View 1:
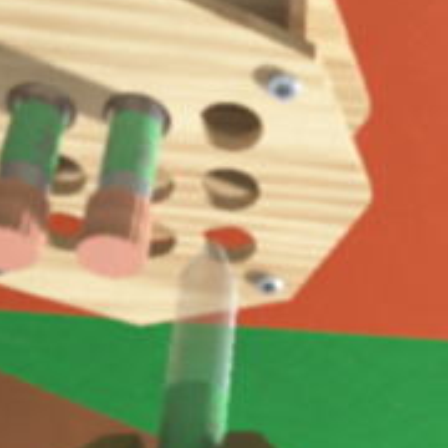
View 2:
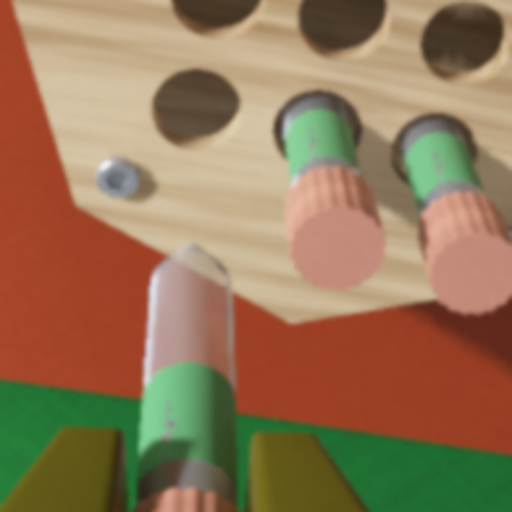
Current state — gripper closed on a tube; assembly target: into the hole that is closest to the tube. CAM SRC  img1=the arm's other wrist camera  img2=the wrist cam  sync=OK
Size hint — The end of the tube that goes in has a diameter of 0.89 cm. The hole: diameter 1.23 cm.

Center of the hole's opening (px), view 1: (230, 127)
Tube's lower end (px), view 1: (212, 243)
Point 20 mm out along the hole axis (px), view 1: (221, 207)
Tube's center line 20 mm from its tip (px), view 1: (201, 345)
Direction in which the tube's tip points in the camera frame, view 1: [-0.03, -0.81, 0.59]
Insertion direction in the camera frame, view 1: [-0.03, -0.81, 0.59]
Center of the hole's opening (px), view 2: (196, 110)
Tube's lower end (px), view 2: (192, 251)
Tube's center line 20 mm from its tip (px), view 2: (190, 348)
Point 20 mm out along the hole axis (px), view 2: (195, 175)
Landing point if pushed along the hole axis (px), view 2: (195, 137)
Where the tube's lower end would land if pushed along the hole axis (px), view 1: (227, 110)

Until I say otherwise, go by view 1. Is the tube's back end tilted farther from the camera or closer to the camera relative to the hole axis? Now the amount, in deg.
0.0°

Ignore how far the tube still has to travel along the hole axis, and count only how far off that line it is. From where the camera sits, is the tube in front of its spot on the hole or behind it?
in front

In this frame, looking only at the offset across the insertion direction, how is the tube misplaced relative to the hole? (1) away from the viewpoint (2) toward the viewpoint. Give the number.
2

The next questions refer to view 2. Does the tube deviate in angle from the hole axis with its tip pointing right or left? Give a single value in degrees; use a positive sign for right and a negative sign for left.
0.0
